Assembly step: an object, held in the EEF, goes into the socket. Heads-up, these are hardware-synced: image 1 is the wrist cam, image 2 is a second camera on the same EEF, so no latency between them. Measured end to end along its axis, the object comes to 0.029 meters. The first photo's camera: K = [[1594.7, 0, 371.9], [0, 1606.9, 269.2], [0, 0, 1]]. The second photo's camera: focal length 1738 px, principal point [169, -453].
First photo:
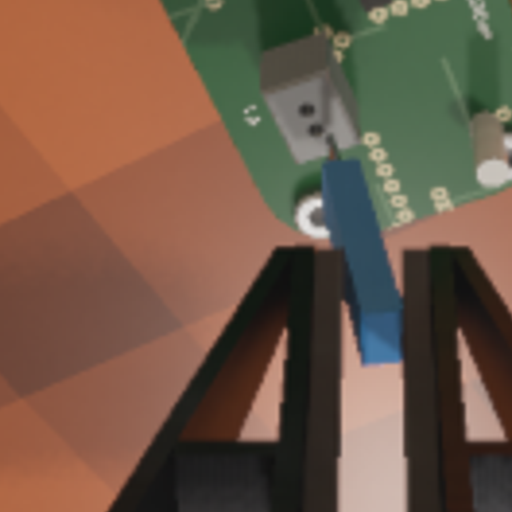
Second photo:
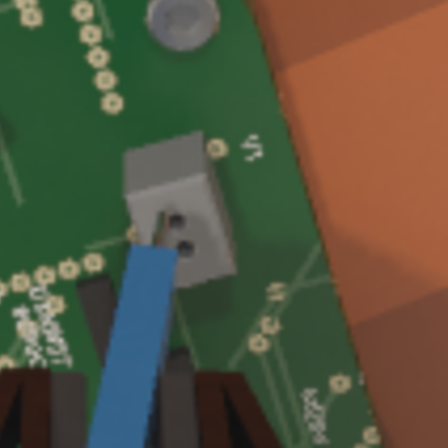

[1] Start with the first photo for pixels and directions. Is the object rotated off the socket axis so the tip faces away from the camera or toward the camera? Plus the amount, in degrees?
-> Away, 2°

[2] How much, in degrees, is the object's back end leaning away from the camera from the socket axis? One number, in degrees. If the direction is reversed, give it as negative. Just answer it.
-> -2

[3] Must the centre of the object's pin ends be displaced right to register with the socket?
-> No

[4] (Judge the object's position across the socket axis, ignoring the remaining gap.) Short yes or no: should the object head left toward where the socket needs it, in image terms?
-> Yes

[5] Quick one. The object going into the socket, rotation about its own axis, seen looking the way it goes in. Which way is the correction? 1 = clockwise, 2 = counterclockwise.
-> 2

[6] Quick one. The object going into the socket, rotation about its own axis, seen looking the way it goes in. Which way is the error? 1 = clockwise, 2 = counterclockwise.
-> 1

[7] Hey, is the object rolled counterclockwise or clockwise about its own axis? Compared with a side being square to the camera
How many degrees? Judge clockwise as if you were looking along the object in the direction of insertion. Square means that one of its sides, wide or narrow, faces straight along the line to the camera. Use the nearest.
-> Can't tell exactly from this view: probably between 18° clockwise and 12° counterclockwise. I'd look again from closer, or from another side.

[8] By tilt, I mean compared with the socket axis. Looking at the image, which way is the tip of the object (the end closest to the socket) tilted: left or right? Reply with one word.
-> left

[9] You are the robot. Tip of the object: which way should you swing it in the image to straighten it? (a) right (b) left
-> a

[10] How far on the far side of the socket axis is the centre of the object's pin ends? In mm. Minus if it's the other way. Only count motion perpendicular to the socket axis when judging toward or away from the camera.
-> 1.9
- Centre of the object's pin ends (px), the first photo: [330, 149]
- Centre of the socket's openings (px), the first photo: [311, 120]
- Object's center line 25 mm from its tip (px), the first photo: [375, 310]
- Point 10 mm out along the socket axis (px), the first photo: [313, 182]
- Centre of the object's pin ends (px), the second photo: [161, 231]
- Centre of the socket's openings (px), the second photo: [180, 237]
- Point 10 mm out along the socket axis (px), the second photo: [184, 312]
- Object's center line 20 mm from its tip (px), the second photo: [128, 404]
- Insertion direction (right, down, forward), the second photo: [-0.02, -0.18, 0.98]
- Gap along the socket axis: 2.3 mm
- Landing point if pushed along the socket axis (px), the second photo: [161, 215]
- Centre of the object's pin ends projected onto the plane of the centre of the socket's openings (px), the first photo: [329, 135]
